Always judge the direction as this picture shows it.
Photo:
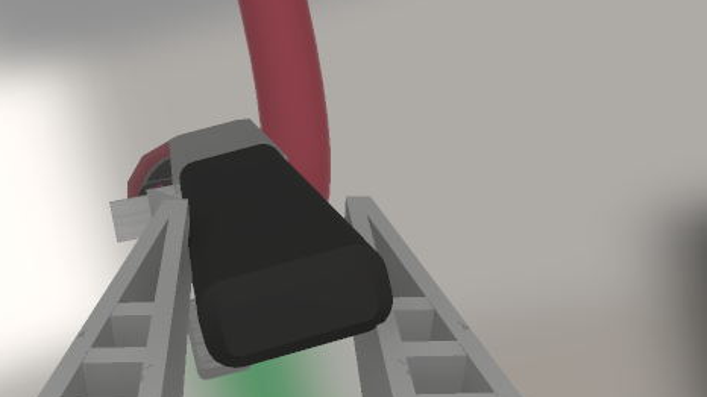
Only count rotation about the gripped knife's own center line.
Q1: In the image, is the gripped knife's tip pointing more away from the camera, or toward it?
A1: Away
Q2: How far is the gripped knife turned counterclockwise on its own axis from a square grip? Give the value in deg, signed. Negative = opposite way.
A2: 13
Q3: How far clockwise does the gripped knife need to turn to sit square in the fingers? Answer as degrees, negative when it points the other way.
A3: 13
